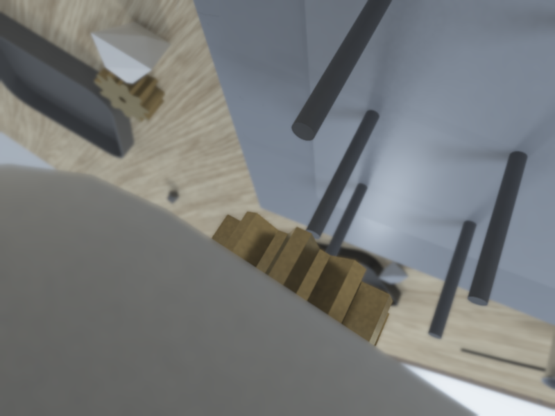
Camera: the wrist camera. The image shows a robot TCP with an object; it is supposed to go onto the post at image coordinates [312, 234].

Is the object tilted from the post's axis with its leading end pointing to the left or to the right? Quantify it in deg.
2 degrees right
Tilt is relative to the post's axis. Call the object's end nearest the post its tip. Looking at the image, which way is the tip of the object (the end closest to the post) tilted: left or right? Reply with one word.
right
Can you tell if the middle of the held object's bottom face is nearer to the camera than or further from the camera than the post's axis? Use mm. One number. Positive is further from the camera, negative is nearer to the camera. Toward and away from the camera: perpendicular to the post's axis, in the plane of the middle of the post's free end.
-39.2
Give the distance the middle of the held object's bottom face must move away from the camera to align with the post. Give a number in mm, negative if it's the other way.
+39.2
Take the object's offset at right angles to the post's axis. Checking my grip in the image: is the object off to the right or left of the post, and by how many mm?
Right, 2.0 mm
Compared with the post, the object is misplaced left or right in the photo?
Right
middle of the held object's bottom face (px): (303, 267)
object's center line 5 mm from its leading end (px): (294, 283)
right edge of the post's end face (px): (319, 238)
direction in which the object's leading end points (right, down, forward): [0.49, -0.79, 0.38]
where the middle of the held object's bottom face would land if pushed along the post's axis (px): (340, 192)
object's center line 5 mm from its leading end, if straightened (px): (295, 284)
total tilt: 2 degrees
